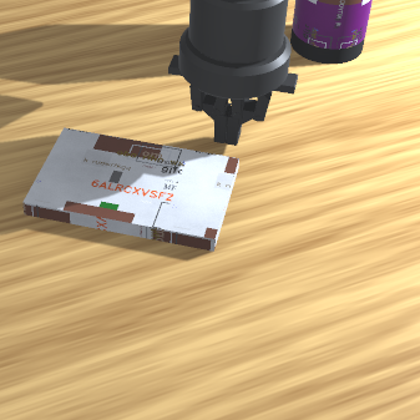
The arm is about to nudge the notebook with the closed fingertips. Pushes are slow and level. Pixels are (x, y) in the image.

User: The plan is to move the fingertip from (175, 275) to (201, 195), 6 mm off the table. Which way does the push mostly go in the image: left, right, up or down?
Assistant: up

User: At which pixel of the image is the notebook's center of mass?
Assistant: (134, 185)

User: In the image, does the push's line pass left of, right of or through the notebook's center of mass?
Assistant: Right of it

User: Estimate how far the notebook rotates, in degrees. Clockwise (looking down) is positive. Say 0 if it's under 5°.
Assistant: -30
